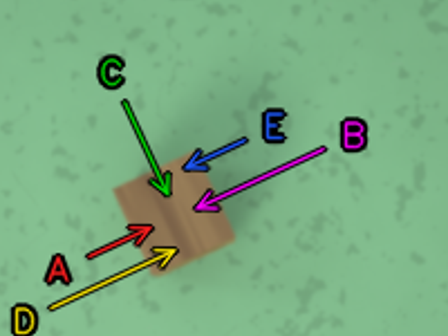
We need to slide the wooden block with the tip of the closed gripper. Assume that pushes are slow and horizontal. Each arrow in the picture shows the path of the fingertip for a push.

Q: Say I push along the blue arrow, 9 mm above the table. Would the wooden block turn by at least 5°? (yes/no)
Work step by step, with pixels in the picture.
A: The push goes from [245, 140] to [186, 167].
In the picture, it goes mostly left.
The center of mass is at [177, 216].
The push's line passes above the center of mass.
Pushing left, above the center of mass, turns it counterclockwise.
Answer: yes
